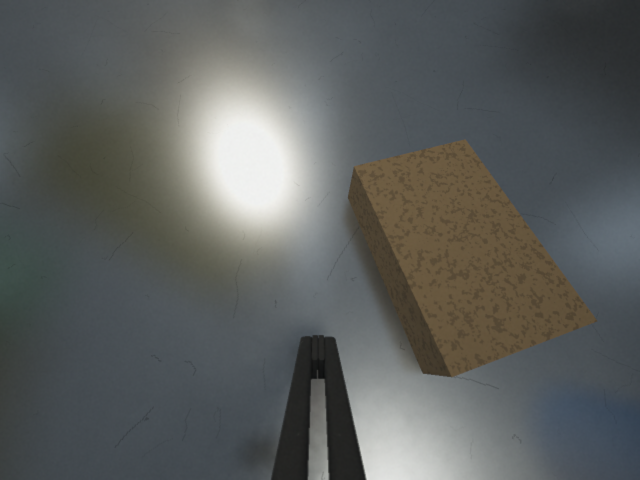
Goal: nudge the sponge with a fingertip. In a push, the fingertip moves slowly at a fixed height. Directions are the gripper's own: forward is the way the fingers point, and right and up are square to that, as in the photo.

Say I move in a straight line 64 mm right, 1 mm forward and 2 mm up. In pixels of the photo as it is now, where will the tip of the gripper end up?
(465, 339)

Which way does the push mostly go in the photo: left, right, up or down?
right

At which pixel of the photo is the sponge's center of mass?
(445, 246)

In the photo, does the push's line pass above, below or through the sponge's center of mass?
Below it

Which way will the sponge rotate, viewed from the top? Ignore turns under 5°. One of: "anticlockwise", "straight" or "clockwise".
anticlockwise

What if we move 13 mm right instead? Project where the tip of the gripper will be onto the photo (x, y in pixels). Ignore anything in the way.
(349, 343)
